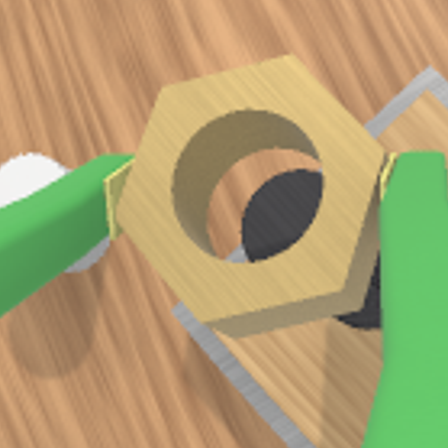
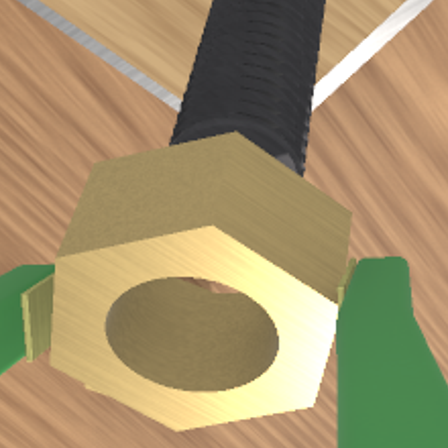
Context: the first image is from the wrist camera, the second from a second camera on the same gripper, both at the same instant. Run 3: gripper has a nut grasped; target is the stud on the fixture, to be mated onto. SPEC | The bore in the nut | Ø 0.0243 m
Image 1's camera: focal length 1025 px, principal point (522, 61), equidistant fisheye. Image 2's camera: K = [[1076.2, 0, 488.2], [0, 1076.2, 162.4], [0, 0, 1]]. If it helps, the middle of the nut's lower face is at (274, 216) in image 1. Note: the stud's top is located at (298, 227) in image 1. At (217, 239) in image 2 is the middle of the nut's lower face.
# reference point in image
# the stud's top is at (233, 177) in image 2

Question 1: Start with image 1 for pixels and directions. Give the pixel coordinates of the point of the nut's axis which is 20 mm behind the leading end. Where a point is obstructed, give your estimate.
(246, 185)

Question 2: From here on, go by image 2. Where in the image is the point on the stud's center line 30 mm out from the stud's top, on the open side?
(206, 300)

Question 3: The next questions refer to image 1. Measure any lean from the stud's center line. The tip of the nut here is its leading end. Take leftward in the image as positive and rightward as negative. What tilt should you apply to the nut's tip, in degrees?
-2°

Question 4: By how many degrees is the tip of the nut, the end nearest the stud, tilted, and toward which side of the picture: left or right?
2° to the left

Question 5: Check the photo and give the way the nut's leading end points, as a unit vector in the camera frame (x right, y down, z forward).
[-0.01, 0.37, 0.93]

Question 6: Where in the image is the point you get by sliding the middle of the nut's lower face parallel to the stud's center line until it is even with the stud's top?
(298, 234)

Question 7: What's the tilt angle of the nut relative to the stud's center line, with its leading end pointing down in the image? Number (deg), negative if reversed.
2

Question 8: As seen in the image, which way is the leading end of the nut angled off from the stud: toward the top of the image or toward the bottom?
bottom

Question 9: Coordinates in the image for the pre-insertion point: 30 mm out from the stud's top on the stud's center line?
(255, 192)

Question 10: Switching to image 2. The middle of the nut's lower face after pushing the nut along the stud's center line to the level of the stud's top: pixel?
(231, 171)

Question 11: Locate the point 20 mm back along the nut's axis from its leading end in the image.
(193, 335)

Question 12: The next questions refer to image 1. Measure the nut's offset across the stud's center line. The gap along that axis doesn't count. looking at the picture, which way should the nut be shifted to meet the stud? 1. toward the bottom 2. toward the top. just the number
2

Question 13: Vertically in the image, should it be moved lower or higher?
Higher

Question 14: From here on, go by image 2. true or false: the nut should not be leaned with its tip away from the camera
false
